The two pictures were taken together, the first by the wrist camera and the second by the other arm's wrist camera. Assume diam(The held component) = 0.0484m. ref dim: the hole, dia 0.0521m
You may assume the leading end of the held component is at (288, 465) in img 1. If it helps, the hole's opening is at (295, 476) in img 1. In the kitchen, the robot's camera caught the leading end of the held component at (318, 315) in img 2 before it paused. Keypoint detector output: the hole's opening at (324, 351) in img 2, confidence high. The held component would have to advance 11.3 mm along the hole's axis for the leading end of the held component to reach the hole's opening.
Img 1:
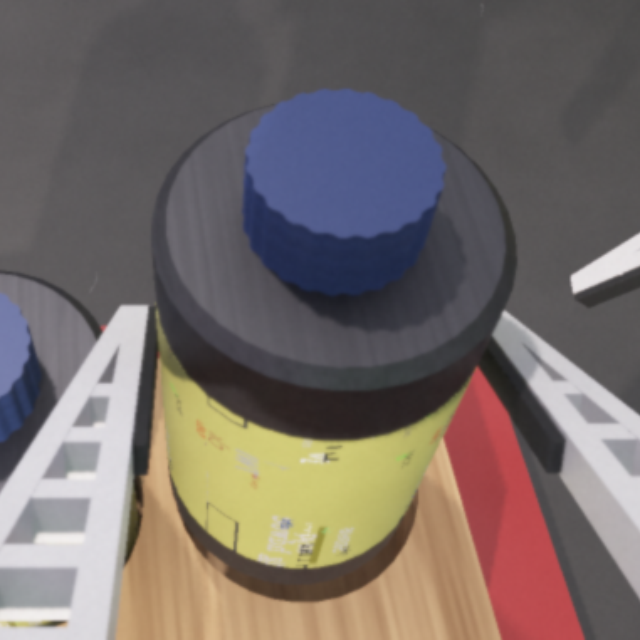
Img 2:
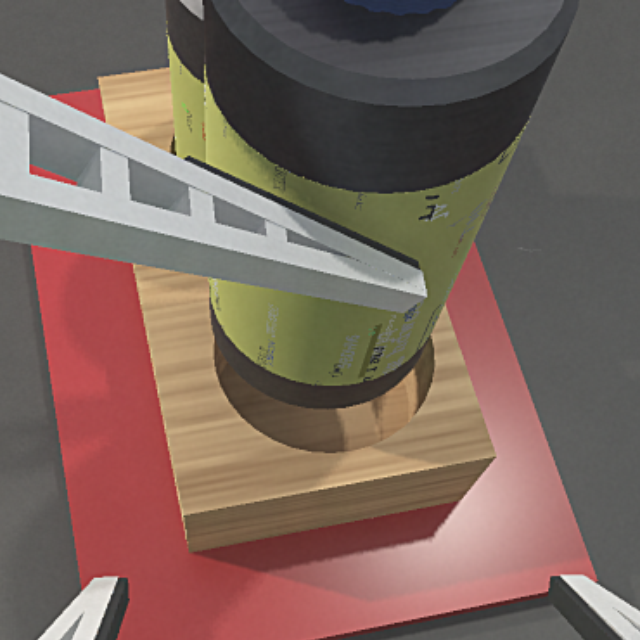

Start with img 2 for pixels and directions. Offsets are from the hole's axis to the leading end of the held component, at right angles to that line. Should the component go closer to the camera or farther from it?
Closer

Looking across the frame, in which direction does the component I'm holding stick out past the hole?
To the left.

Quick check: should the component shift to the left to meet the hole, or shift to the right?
It should shift to the right.
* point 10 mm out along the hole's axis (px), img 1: (299, 457)
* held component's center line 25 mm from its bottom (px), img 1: (298, 410)
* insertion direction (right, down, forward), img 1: [0.01, 0.59, 0.80]
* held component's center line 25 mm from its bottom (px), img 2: (334, 241)
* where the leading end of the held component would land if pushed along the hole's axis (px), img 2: (313, 343)
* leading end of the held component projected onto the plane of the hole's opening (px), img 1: (284, 486)

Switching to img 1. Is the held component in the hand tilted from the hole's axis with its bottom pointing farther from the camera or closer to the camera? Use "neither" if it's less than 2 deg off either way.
neither

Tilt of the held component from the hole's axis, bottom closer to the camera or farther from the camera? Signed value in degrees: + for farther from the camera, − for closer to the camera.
-0.2
